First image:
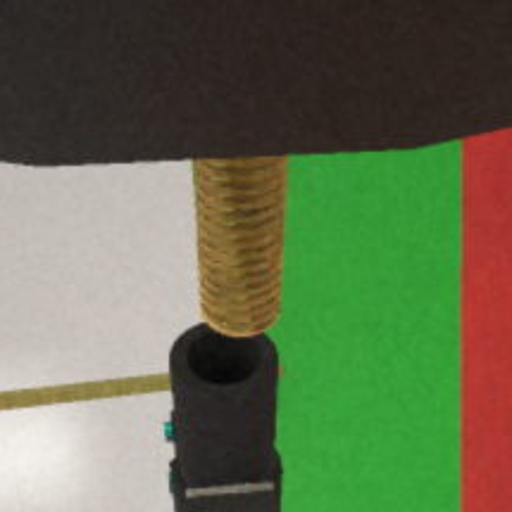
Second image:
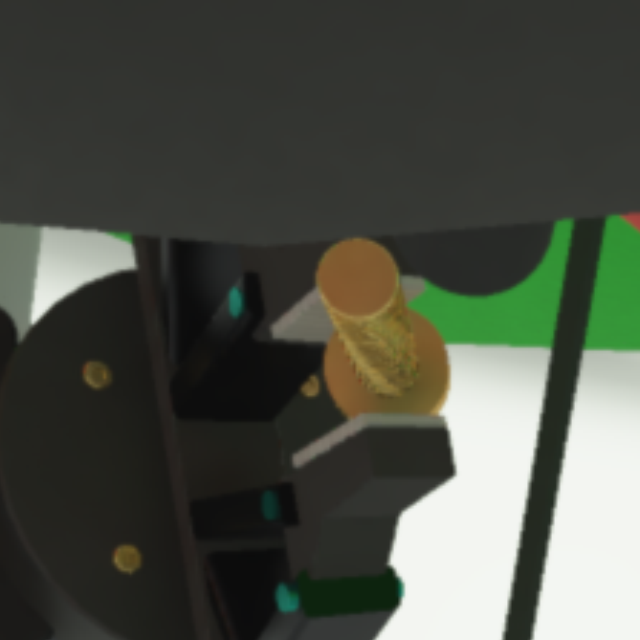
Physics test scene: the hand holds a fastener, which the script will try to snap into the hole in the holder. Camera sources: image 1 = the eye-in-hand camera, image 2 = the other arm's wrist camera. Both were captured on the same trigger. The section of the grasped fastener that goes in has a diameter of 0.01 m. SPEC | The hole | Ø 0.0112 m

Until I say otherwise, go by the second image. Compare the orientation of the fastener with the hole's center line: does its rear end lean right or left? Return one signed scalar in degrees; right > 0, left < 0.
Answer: 3

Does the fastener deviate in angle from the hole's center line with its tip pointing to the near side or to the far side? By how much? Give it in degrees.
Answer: 1 degree to the near side

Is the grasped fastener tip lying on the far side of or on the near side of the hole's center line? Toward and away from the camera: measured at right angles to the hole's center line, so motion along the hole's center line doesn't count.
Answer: Far side

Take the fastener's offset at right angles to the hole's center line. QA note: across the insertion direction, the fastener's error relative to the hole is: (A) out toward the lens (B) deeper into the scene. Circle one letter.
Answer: B

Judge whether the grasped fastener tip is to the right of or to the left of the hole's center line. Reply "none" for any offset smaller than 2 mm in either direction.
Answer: Left
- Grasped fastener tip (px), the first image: (240, 311)
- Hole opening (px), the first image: (223, 356)
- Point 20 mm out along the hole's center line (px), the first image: (220, 246)
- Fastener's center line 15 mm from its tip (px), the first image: (240, 201)
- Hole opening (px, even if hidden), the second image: (472, 216)
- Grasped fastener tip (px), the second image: (357, 278)
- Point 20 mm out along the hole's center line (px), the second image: (467, 289)
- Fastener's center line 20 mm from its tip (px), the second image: (375, 331)
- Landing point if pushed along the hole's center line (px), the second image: (341, 198)
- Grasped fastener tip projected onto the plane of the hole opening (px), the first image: (241, 422)

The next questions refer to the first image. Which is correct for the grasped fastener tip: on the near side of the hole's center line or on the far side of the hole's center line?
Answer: Near side

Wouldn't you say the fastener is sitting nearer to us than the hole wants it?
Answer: Yes
